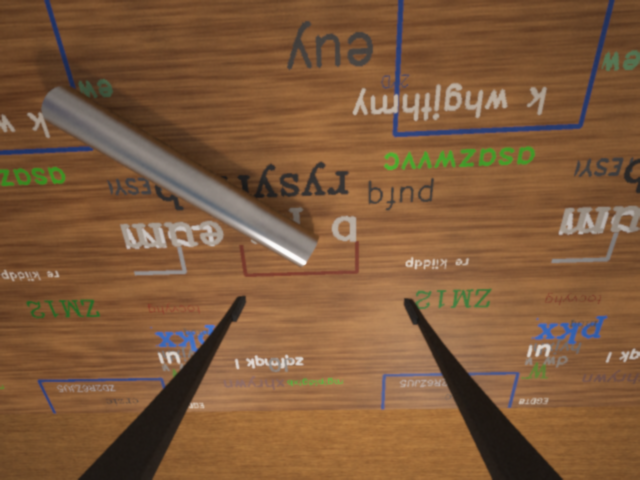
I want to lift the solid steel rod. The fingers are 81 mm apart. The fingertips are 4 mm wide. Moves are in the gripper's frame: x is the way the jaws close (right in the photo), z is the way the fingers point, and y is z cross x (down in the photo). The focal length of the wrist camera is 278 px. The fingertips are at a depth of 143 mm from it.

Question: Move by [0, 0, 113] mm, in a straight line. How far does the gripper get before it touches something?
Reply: About 79 mm

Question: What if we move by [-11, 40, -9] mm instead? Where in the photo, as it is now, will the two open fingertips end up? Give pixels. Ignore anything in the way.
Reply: [228, 371] and [379, 374]

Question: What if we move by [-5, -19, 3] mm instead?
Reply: [235, 263] and [396, 264]

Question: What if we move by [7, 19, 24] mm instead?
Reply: [269, 304] and [400, 306]

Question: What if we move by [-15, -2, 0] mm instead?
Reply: [216, 294] and [374, 296]

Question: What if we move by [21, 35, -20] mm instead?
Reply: [284, 384] and [451, 387]

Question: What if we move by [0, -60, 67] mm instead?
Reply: [265, 167] and [386, 168]

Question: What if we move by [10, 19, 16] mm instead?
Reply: [272, 312] and [409, 314]
